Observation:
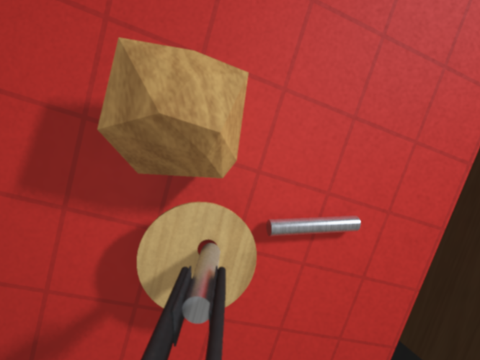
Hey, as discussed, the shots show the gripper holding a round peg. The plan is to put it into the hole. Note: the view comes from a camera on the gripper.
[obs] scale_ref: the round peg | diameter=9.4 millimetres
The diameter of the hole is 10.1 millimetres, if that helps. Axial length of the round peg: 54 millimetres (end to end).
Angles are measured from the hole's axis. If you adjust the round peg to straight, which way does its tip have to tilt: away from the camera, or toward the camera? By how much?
Toward the camera, 5 degrees

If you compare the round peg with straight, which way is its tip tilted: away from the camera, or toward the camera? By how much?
Away from the camera, 5 degrees

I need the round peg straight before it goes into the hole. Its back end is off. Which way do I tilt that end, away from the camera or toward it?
Away from the camera.

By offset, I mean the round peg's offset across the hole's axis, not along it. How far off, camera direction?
1.6 mm too far from the camera.

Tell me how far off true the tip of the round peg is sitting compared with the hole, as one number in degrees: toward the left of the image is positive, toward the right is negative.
-11°

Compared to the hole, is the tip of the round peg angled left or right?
Right.

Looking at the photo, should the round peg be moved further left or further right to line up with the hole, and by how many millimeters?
Further left, 0.8 mm

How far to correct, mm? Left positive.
0.8 mm

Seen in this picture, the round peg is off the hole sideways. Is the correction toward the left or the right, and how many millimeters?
Toward the left, 0.8 mm
